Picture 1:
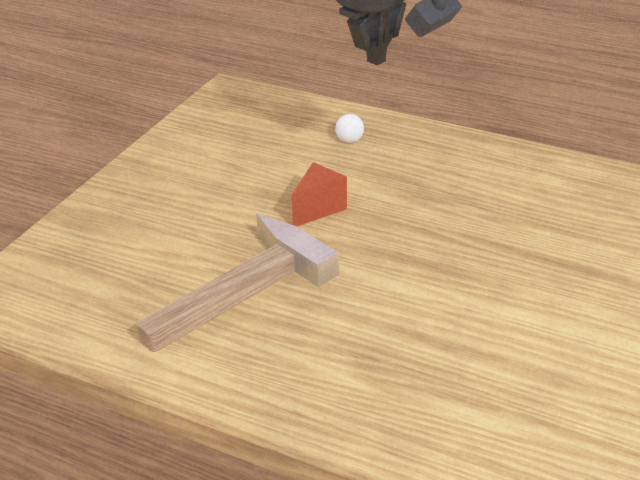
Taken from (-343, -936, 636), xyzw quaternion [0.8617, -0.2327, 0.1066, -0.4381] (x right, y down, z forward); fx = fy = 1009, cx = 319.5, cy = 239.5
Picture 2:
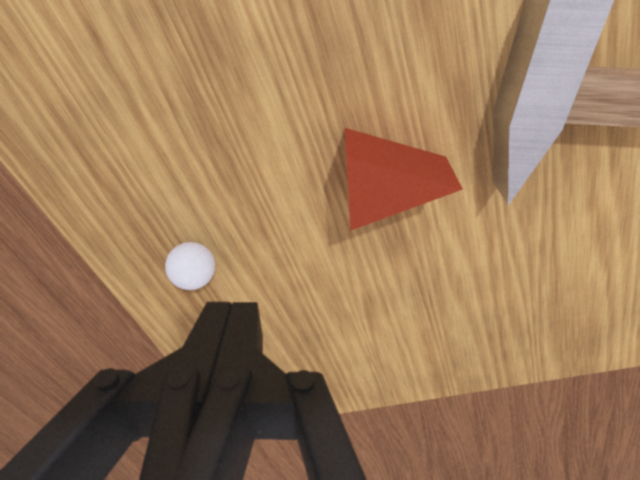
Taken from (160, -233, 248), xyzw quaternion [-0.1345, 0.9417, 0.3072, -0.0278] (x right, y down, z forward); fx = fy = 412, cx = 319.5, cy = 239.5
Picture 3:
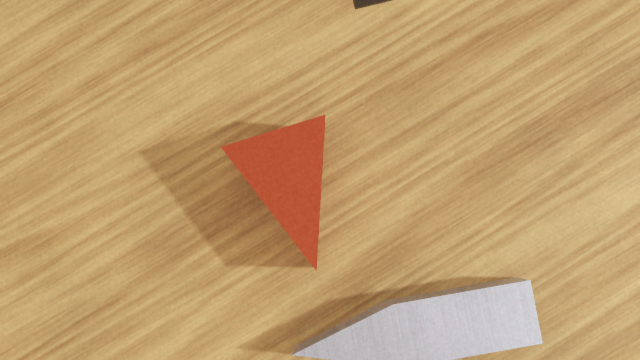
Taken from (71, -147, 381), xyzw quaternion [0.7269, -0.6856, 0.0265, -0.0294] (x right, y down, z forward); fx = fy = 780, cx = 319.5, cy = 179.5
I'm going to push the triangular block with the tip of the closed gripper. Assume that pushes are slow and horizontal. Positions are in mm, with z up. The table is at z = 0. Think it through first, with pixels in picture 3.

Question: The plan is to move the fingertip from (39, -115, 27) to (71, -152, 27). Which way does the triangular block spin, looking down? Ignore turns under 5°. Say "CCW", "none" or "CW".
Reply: Center of mass: (289, 180)
Path: (246, 309) to (331, 242)
Looking along the push, its line passes 34 mm right of the center of mass.
Pushing on the right turns it counterclockwise.
Answer: CCW
